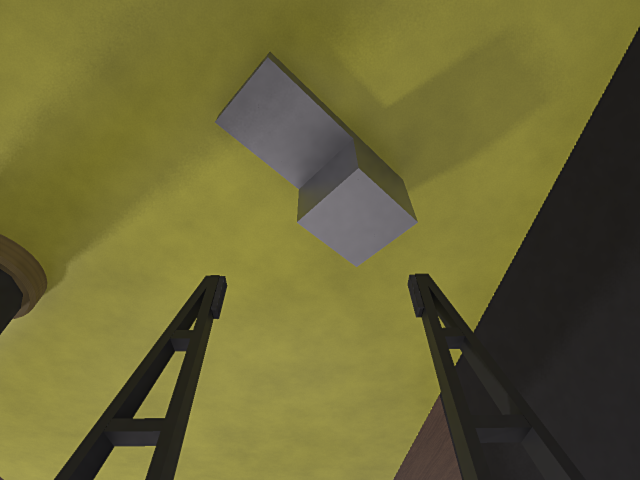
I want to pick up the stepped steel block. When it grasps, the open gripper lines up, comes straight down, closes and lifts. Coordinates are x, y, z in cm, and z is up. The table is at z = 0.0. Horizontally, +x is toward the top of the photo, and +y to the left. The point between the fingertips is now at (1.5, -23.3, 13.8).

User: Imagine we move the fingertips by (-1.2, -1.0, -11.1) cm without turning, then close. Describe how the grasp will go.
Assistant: It slips out as the fingers close.

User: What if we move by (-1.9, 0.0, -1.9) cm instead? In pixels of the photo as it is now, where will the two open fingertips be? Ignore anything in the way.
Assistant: (242, 280) and (393, 279)

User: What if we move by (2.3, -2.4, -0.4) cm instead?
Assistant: (294, 220) and (491, 218)

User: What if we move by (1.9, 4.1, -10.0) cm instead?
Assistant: (175, 118) and (297, 118)

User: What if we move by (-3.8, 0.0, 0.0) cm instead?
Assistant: (240, 346) and (394, 345)
